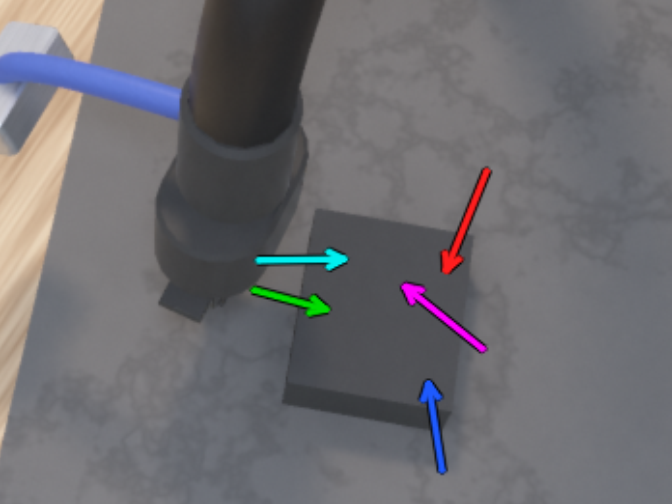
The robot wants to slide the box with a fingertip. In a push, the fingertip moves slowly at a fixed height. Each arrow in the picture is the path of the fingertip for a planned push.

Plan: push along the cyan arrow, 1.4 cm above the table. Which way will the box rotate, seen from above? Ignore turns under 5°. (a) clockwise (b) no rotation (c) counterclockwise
a
